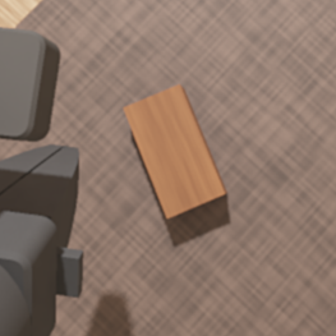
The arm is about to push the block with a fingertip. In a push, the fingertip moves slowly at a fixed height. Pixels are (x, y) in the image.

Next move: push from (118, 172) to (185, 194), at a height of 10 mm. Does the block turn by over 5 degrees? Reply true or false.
true
